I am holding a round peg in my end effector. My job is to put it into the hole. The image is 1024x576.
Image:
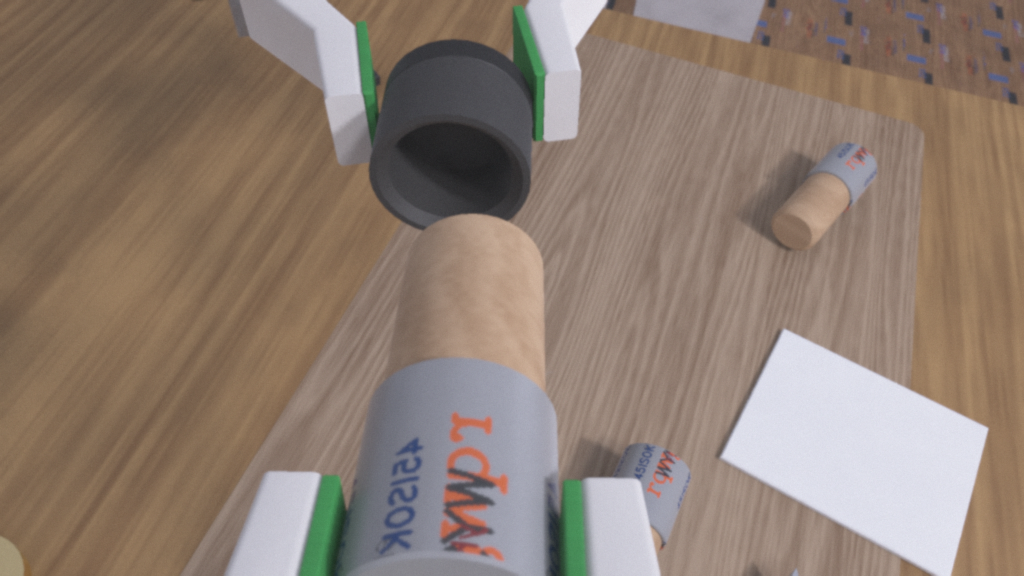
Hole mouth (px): (449, 179)
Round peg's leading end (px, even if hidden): (475, 262)
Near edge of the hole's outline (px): (453, 130)
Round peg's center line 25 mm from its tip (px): (467, 364)
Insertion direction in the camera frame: [0.03, -0.76, 0.65]
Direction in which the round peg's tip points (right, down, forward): [0.02, -0.65, 0.76]
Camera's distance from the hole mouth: 16.2 cm
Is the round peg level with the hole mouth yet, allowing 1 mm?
No
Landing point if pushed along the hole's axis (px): (482, 180)
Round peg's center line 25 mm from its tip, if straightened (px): (466, 380)
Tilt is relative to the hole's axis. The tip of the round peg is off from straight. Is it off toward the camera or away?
away
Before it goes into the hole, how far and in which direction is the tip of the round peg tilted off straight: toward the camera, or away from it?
9° away from the camera
